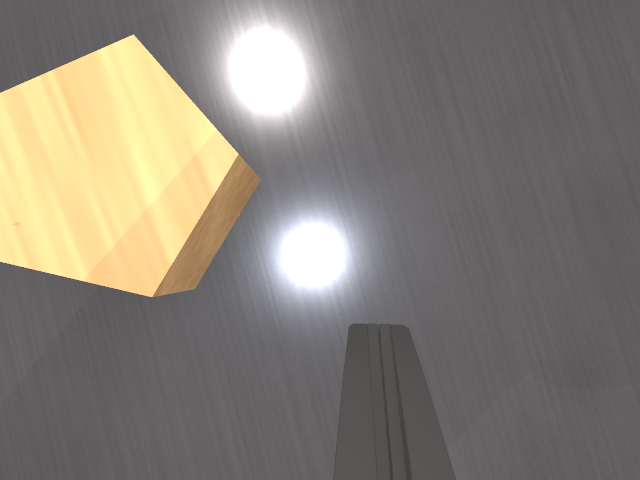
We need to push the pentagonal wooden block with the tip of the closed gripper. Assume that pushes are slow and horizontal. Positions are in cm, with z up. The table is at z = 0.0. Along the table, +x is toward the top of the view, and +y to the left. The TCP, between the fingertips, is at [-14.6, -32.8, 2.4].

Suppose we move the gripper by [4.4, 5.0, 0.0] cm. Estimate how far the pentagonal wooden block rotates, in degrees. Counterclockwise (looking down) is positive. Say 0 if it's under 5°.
24

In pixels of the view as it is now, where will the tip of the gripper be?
[160, 141]
